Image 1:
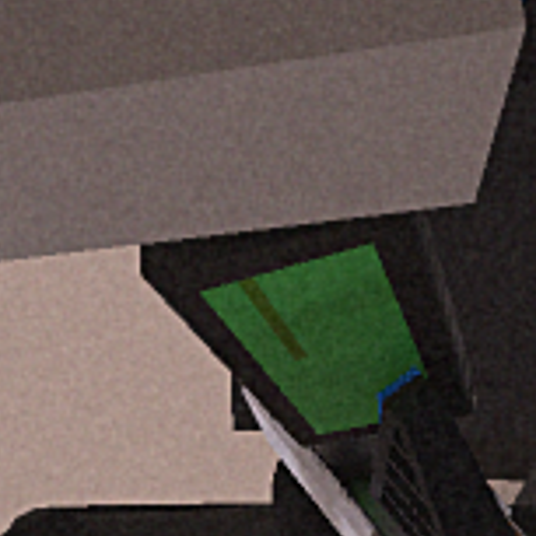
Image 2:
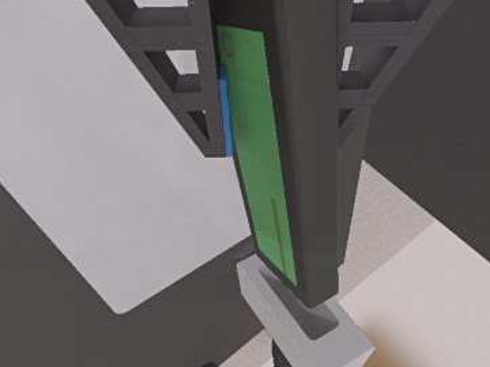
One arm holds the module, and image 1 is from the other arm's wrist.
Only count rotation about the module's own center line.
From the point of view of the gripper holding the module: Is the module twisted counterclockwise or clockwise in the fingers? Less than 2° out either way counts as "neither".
Counterclockwise

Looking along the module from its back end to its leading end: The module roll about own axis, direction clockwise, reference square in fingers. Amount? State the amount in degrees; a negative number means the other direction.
-30
